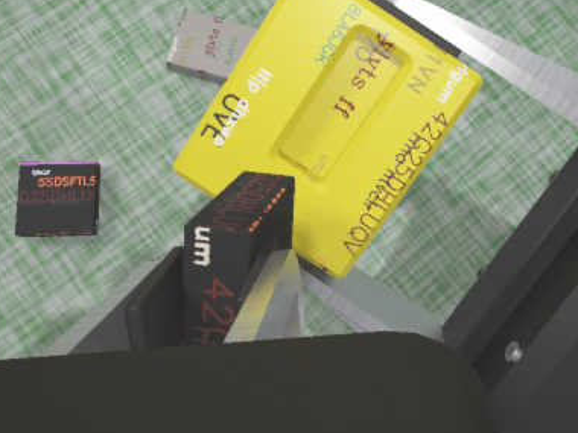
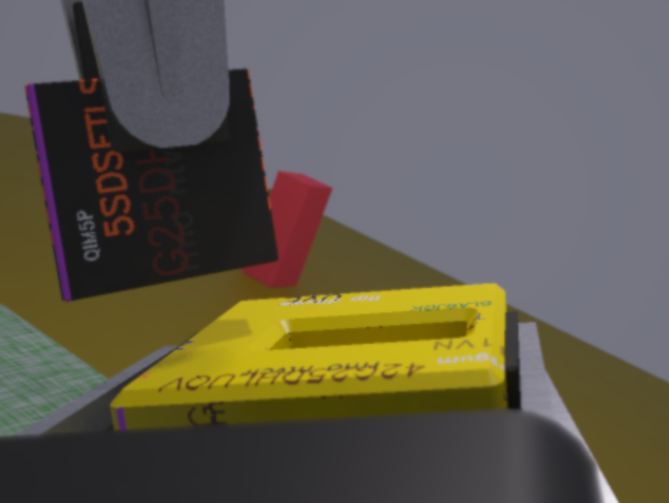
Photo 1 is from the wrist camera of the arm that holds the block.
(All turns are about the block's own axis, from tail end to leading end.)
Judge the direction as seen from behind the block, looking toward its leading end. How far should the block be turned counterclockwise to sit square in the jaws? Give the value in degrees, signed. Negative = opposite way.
10

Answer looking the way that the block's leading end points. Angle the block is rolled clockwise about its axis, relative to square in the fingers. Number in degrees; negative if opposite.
10

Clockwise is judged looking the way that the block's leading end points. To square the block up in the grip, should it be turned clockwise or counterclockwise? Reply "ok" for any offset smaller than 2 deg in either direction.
counterclockwise

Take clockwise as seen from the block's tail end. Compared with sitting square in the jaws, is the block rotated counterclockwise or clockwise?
clockwise

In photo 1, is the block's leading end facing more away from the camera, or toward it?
away
